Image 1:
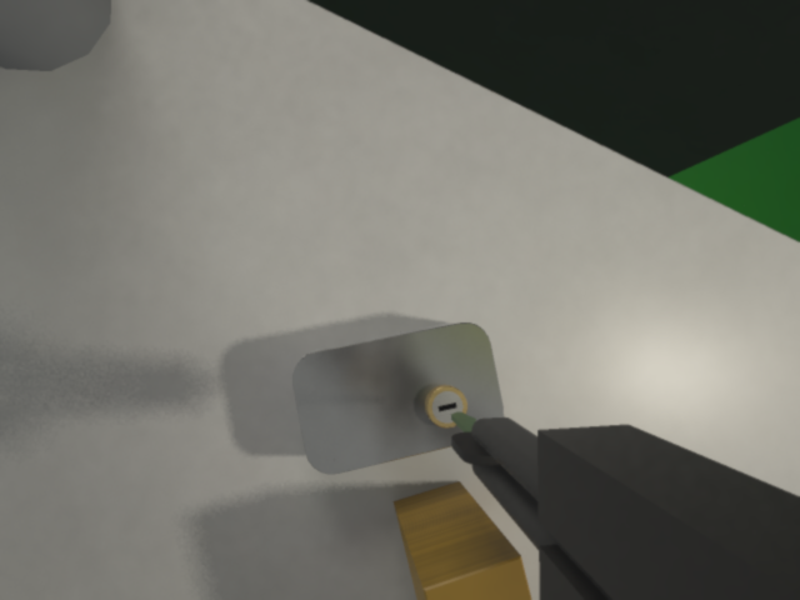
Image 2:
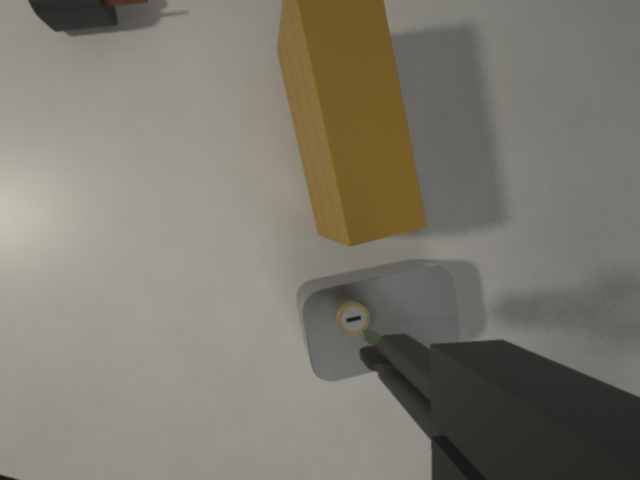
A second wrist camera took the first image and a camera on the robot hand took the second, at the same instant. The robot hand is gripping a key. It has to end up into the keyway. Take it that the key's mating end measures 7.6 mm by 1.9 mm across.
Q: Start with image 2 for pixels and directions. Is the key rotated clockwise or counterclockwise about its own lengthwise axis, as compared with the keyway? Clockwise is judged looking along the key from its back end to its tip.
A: clockwise
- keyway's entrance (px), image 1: [447, 407]
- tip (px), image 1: [458, 414]
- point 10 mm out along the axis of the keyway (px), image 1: [453, 411]
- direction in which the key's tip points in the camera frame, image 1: [-0.15, -0.01, 0.99]
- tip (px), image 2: [365, 331]
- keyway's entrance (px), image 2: [353, 319]
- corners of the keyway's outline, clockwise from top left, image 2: [346, 318], [360, 315], [361, 319], [346, 322]
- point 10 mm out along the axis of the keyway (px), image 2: [358, 324]
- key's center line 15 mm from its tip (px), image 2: [374, 339]
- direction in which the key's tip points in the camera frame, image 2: [-0.15, -0.01, 0.99]
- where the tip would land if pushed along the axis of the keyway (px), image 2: [354, 319]
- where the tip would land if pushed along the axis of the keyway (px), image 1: [446, 406]
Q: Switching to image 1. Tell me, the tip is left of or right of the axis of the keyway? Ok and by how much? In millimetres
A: left, 0.6 mm
